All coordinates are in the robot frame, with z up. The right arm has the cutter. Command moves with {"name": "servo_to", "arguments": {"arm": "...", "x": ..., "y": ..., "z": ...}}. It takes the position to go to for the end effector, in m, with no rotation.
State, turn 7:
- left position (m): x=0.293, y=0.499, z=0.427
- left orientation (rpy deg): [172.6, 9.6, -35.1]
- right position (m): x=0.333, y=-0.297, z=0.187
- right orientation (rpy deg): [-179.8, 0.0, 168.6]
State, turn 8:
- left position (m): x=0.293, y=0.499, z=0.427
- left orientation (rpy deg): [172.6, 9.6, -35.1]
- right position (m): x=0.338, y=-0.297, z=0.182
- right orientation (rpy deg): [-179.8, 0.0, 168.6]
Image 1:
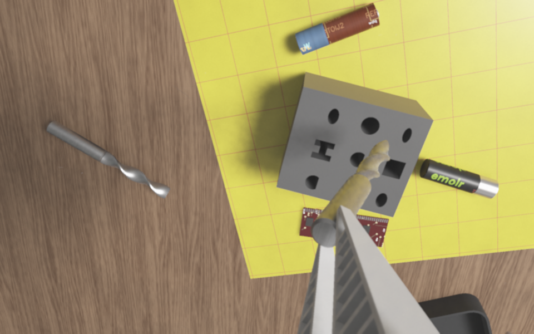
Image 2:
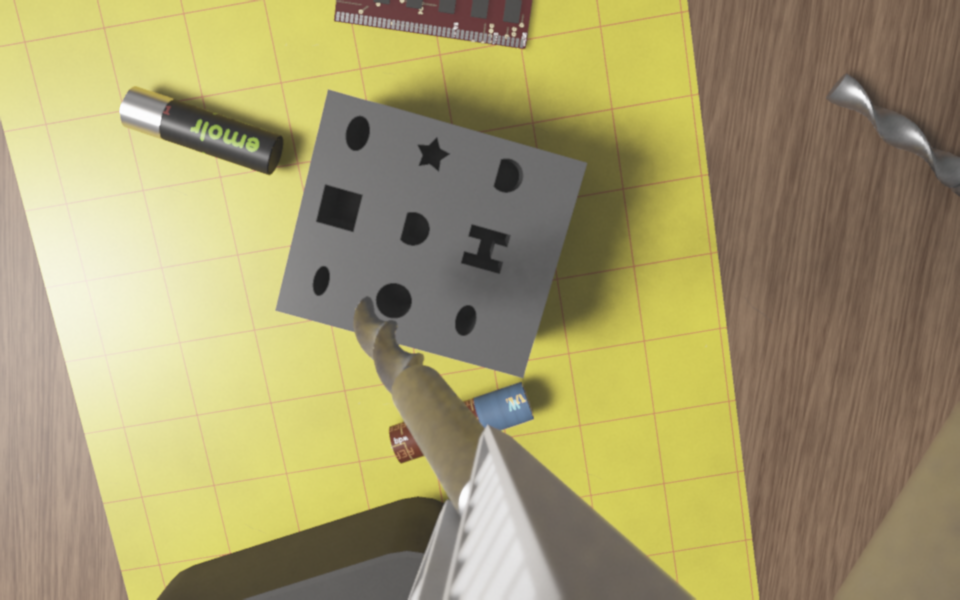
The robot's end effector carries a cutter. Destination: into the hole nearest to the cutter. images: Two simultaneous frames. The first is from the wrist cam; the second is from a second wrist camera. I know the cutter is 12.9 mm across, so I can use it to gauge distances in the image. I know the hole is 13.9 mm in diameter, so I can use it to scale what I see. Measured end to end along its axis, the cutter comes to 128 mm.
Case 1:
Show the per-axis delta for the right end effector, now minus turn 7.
x=0.005, y=0.000, z=-0.005

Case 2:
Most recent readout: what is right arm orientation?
[-179.8, 0.0, 168.6]

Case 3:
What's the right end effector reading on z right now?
0.182

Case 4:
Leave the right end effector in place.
{"name": "servo_to", "arguments": {"arm": "right", "x": 0.338, "y": -0.297, "z": 0.182}}
